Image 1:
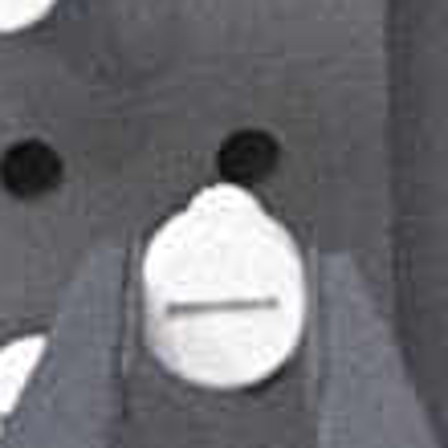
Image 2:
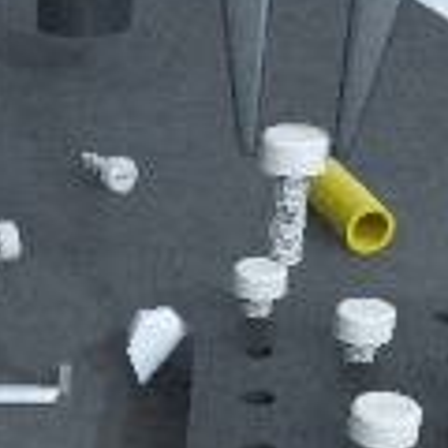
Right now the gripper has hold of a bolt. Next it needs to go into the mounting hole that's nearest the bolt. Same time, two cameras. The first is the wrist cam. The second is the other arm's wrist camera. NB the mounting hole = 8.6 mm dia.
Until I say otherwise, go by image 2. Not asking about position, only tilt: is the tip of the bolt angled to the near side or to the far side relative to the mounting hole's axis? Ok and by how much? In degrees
0 degrees
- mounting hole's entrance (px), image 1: (249, 161)
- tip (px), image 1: (225, 224)
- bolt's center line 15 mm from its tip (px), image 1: (224, 264)
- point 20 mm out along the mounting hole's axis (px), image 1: (250, 199)
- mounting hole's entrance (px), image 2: (258, 398)
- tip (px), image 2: (283, 259)
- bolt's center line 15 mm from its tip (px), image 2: (289, 197)
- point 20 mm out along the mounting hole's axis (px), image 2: (265, 327)
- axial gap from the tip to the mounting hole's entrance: 38.6 mm
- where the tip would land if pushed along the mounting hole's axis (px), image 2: (268, 402)
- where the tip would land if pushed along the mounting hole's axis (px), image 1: (228, 146)
